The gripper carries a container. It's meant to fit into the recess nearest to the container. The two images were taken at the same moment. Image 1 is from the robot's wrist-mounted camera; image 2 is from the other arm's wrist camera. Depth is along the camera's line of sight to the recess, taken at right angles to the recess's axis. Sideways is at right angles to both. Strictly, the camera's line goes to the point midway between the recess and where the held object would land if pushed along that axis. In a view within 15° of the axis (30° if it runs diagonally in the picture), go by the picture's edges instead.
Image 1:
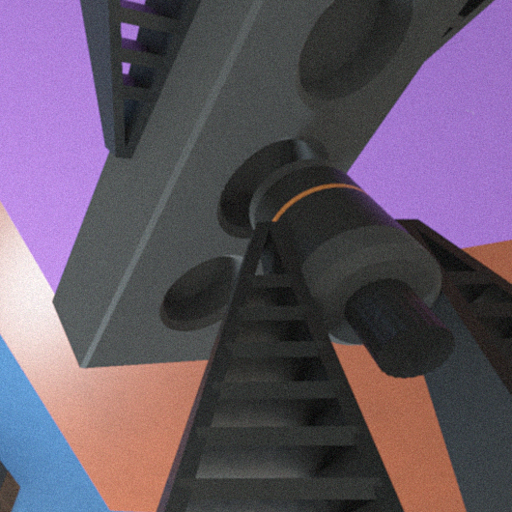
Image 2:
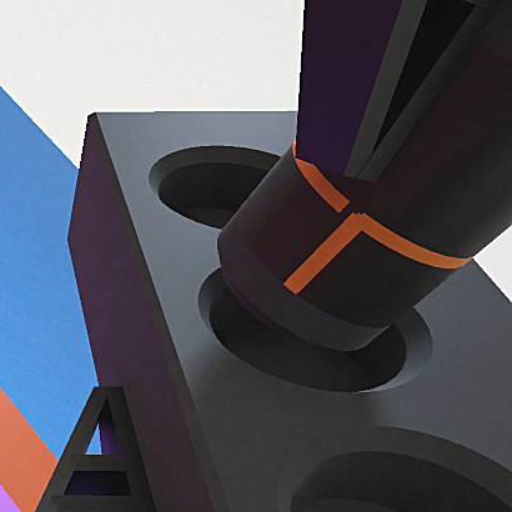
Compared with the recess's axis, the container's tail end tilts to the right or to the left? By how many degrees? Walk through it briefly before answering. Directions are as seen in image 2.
Leading end at (283, 294)
20 mm back along its center line: (421, 155)
If it were straight, that would be at (355, 137)
The difference has a component of 69.9 px to the right
At about 10.63 px/mm, that's 69.9 / 10.63 = 6.6 mm
Its tail end leans asin(6.6 / 20) = 19° that way, so its leading end points to the left
So: Right, 19°
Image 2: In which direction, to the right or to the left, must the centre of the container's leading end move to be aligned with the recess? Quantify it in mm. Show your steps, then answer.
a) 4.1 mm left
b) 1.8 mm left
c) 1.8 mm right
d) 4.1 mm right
Leading end at (283, 294), recess at (311, 316)
Gap along the axis ≈ 3.3 mm
Pushed straight in, it lands at (273, 315)
Its miss has a component of 34.3 px to the left
Scale that way ≈ 8.4 px/mm
Offset = 34.3 / 8.4 = 4.1 mm
So: d
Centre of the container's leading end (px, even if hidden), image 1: (296, 200)
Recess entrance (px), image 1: (272, 190)
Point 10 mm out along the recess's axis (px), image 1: (299, 216)
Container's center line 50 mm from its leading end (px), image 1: (411, 347)
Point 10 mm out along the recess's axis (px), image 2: (345, 249)
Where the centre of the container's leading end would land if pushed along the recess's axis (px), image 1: (287, 192)
